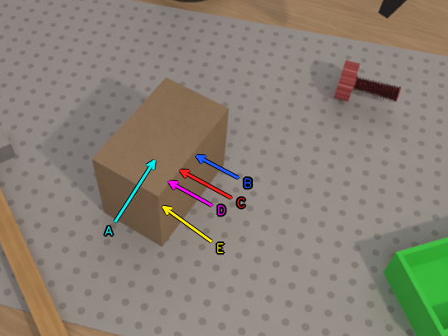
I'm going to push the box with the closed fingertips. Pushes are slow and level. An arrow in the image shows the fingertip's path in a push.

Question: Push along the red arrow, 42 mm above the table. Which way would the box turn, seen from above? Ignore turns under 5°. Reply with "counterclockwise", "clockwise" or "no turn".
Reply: no turn
